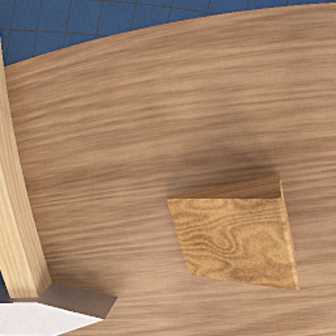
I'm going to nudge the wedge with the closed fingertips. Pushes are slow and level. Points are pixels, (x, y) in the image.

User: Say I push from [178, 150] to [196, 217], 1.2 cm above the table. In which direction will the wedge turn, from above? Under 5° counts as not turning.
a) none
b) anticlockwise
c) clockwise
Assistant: b

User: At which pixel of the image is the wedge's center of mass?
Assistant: [246, 232]
